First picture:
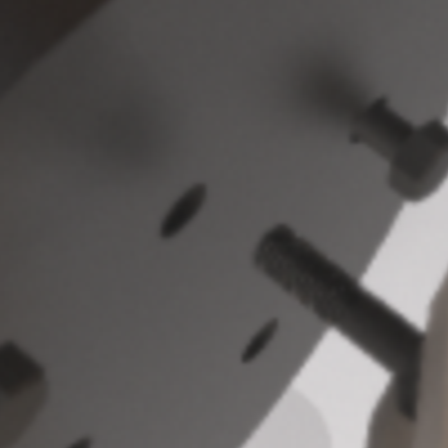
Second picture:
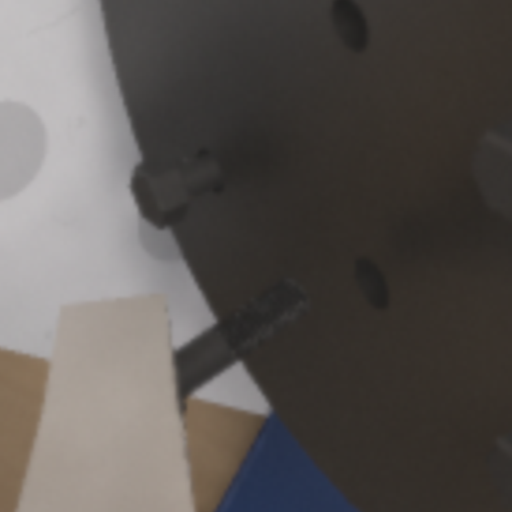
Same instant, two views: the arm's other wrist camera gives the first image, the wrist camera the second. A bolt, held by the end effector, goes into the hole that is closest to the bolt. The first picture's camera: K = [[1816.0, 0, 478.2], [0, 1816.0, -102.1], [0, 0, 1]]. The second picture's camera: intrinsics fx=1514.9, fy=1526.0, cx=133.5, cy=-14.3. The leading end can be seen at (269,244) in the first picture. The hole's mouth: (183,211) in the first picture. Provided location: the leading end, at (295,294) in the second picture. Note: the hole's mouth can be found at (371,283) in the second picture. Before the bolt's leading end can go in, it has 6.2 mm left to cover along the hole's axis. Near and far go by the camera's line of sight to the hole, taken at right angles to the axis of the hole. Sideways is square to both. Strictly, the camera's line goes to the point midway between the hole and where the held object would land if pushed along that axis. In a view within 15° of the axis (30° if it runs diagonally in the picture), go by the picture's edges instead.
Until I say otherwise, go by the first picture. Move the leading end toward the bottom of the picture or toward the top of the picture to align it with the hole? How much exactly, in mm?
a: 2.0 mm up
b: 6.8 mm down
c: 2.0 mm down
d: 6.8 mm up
c
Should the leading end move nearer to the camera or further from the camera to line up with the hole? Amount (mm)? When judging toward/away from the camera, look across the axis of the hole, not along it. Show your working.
The first picture: leading end at (269,244), hole at (183,211)
The second picture: leading end at (295,294), hole at (371,283)
Let g be the gap along the axis, d the offset away from the first picture's camera, and s the offset downward in the first picture
s ≈ -2.0 mm
In the first picture it looks 6.7 mm out along the axis: 0.94 g + 0.35 d = 6.7
In the second picture it looks -2.1 mm across the axis (down is positive): -0.97 d - 0.23 s = -2.1
Solving: g = 6.1 mm, d = 2.6 mm
=> nearer, 2.6 mm
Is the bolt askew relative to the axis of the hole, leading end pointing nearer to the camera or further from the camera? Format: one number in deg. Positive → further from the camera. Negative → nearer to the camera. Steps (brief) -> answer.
Leading end at (269,244)
10 mm back along its center line: (365,320)
If it were straight, that would be at (370,324)
The difference has a component of 4.4 px nearer to the camera
At about 3.33 px/mm, that's 4.4 / 3.33 = 1.3 mm
Its back end leans asin(1.3 / 10) = 7° that way, so its leading end points further from the camera
=> 7
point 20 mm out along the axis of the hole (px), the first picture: (386,373)
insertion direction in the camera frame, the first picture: [-0.78, -0.53, 0.33]
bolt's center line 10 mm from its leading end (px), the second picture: (213,351)
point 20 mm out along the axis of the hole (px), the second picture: (188,373)
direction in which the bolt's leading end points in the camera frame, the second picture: [0.78, -0.40, 0.48]
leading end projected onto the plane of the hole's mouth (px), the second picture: (349,268)
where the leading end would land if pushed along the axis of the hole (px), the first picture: (209,197)
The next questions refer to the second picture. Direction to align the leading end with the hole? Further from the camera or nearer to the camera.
nearer
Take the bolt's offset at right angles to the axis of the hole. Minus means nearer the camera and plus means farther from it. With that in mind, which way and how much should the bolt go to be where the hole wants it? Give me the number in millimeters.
-2.6 mm
